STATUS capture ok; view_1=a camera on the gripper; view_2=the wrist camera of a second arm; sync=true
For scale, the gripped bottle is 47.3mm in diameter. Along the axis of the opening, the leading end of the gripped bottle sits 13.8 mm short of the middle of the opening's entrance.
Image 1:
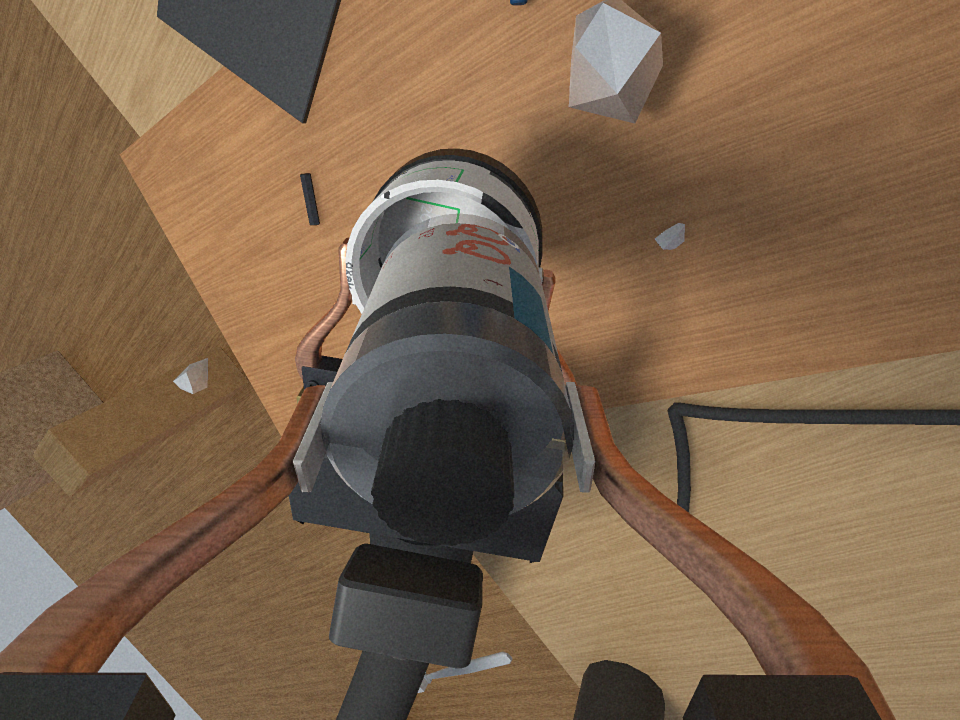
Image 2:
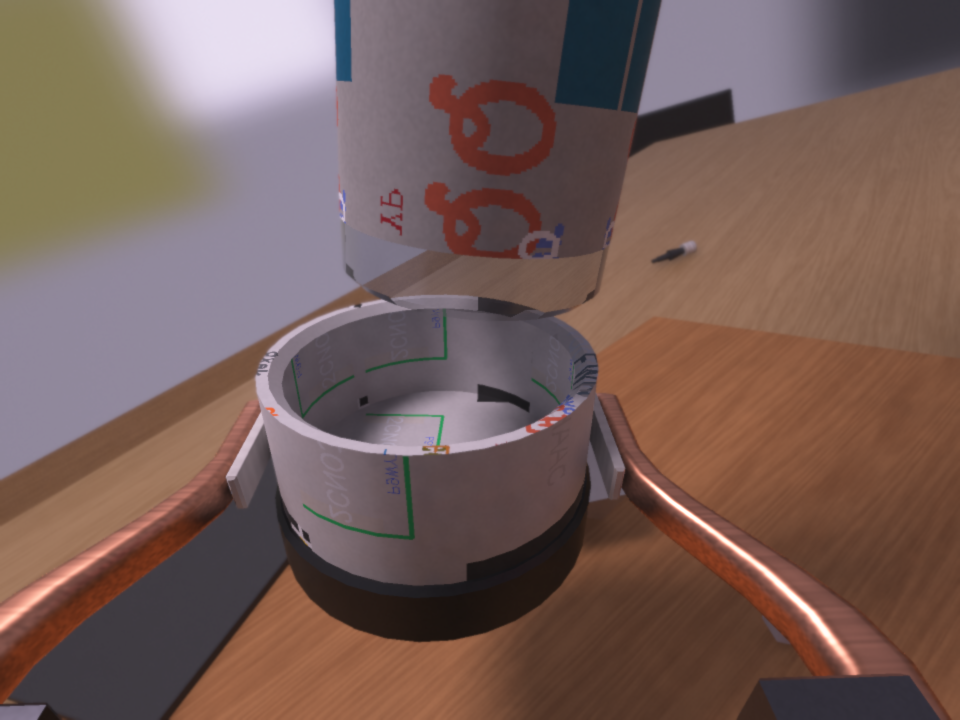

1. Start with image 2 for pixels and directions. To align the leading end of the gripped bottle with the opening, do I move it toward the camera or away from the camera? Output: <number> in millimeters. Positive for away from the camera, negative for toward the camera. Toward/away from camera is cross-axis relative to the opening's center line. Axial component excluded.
-3.9
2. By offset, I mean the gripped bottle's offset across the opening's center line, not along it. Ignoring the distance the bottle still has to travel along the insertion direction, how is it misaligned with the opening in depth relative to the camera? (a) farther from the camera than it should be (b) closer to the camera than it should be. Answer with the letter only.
a
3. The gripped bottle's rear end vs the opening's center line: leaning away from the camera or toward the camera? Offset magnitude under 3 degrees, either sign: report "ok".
ok
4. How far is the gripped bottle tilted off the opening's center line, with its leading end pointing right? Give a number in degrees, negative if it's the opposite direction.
-5.3
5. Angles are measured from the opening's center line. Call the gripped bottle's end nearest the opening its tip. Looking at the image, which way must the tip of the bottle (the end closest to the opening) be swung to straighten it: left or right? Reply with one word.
right
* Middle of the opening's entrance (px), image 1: (440, 279)
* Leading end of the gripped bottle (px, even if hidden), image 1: (460, 290)
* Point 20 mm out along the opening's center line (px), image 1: (429, 308)
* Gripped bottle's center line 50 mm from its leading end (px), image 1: (452, 391)
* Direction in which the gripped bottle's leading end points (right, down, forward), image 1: [0.01, -0.55, 0.84]
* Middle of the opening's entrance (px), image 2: (431, 352)
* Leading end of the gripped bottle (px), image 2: (471, 275)
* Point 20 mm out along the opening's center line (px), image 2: (426, 249)
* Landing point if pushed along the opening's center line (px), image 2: (472, 342)
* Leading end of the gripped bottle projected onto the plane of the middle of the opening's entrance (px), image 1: (466, 272)
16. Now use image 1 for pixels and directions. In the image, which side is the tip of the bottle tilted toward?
Left
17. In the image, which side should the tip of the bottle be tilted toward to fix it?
Right
